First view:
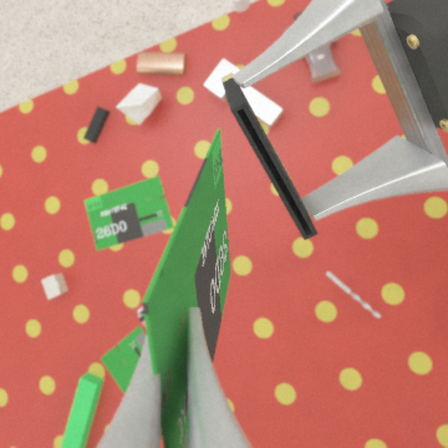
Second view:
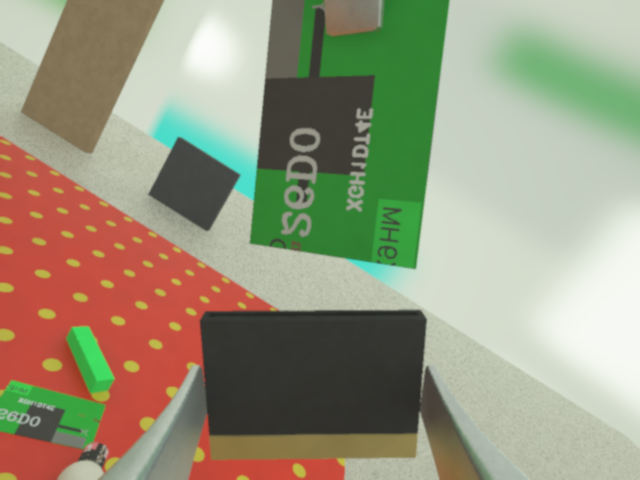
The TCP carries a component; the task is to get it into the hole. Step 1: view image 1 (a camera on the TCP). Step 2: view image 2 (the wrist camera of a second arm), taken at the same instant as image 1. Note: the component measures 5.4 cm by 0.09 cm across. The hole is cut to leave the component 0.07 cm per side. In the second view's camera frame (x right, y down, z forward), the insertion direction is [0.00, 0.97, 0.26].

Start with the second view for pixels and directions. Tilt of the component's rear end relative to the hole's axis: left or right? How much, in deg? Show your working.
Leading end at [326, 255]
50 mm back along its center line: [344, 87]
If it were straight, that would be at [327, 80]
The difference has a component of 18.0 px right
At about 3.53 px/mm, that's 18.0 / 3.53 = 5.1 mm
Its rear end leans asin(5.1 / 50) = 6° that way, so its leading end points left
So: right, 6°
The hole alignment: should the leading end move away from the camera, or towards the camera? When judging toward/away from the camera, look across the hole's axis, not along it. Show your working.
The second view: leading end at [326, 255], hole at [313, 314]
The first view: leading end at [224, 204], hole at [276, 175]
Let g be the gap along the axis, d the offset away from the second view's camera, and s the offset to the right in the second view
s ≈ 3.5 mm
In the second view it looks 17.5 mm out along the axis: 0.9 g + 0.44 d - 0.01 s = 17.5
In the first view it looks -19.6 mm across the axis (right is positive): -1.0 d - 0.06 s = -19.6
Solving: g = 10.0 mm, d = 19.4 mm
So: towards
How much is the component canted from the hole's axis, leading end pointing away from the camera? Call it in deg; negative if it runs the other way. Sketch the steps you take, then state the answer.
If it were straight, the component would be seen about 72° from end-on
It's seen about 83° from end-on
Its rear end leans 83 - 72 = 11° away from the camera, so its leading end points towards the camera
So: -11
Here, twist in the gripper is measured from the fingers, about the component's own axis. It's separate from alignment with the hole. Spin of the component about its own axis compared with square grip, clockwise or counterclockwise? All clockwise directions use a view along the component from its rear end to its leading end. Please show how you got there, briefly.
Across its leading end, its midline runs from [253, 244] to [411, 268]
Square in the fingers, that would run from [258, 244] to [408, 269]
So it's rolled about 6° counterclockwise
So: counterclockwise
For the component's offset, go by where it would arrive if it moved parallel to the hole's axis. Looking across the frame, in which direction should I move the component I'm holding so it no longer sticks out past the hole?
To the left.
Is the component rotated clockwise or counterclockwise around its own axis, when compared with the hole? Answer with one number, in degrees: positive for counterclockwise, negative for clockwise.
-24
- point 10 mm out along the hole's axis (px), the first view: [282, 188]
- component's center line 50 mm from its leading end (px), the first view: [198, 299]
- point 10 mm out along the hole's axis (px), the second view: [313, 278]
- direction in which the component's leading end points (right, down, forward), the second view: [-0.10, 0.99, 0.07]
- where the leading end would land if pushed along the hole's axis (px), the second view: [325, 286]
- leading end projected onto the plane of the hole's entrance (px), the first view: [222, 190]
